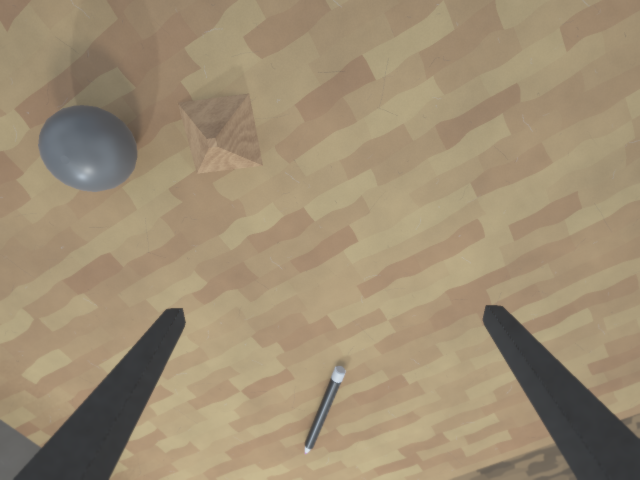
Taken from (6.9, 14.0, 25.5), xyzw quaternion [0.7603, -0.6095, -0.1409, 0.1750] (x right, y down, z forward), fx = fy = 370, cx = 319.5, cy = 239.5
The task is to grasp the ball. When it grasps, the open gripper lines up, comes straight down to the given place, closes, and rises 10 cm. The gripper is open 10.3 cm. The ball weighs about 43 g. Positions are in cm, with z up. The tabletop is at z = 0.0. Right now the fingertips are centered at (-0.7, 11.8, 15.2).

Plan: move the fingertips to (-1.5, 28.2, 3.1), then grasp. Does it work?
Yes.
